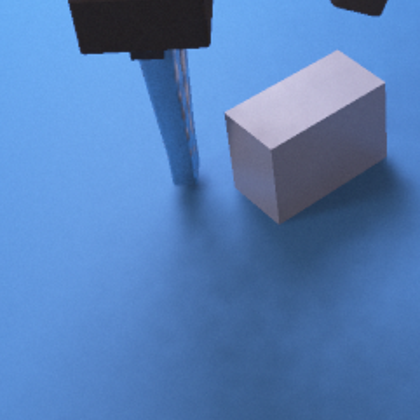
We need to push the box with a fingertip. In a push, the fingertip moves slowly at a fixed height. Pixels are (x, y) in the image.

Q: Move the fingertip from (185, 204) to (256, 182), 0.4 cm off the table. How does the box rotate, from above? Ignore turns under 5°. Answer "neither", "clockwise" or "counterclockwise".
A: neither
